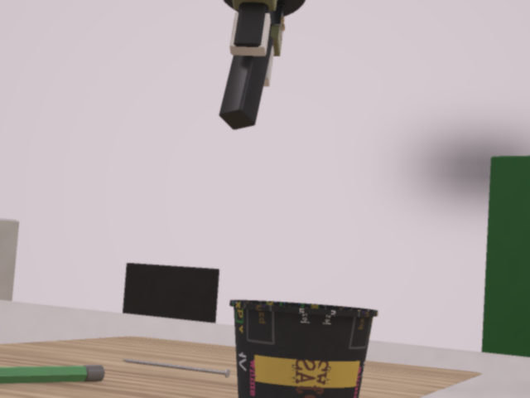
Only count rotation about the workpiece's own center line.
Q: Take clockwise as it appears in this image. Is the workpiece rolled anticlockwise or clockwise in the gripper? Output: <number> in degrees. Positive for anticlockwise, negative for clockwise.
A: 28
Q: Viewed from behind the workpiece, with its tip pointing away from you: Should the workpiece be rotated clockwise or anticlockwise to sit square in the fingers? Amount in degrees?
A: Anticlockwise, 28°
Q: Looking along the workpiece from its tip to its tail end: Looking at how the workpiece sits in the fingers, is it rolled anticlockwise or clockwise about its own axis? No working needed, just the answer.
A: Anticlockwise
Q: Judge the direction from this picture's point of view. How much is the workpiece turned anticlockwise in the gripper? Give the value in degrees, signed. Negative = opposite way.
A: 28
